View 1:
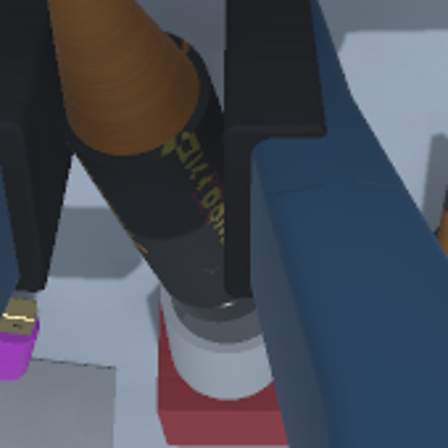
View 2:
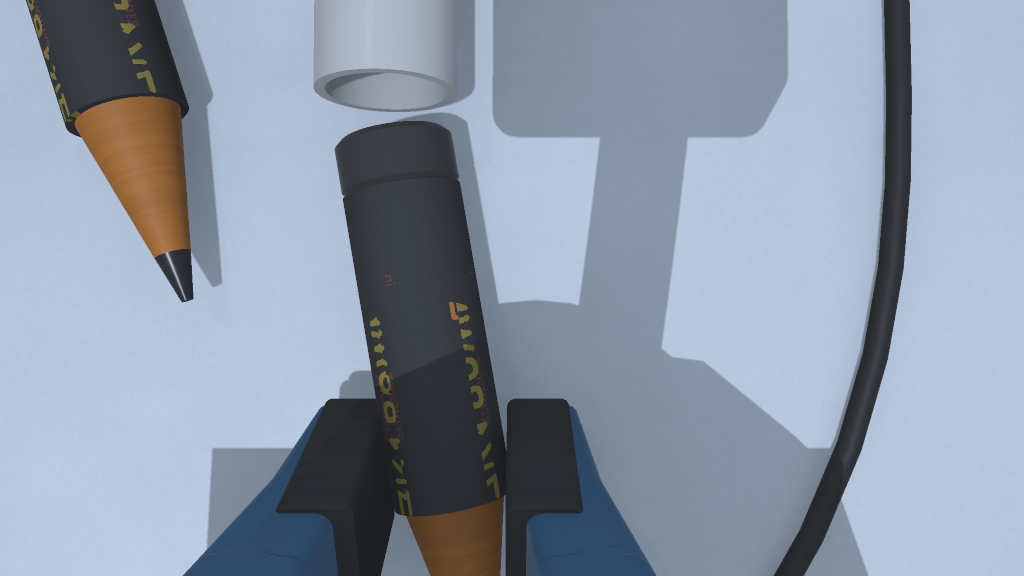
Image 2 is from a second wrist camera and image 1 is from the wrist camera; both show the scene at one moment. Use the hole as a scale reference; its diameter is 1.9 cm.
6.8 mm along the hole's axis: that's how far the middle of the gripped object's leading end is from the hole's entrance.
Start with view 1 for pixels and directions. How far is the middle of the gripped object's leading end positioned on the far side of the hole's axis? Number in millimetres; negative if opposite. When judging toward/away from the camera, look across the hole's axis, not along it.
1.1
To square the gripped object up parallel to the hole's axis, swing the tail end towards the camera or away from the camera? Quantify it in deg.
0 deg
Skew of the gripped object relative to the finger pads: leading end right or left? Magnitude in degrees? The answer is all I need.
right, 10 deg
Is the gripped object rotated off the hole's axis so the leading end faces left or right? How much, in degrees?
right, 10 deg
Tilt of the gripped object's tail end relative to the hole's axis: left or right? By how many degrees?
left, 10 deg
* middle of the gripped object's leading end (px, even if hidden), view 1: [221, 271]
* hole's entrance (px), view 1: [227, 290]
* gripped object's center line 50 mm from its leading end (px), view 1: [146, 125]
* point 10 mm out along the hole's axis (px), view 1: [227, 270]
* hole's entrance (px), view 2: [386, 92]
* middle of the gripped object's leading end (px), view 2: [392, 137]
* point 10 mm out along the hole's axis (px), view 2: [386, 155]
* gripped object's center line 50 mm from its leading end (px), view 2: [445, 450]
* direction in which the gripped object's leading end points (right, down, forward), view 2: [-0.17, -0.98, 0.04]
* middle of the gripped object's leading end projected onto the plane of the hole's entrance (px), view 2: [393, 94]
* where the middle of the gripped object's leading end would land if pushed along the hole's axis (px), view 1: [222, 285]
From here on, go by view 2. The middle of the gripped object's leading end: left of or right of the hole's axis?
right
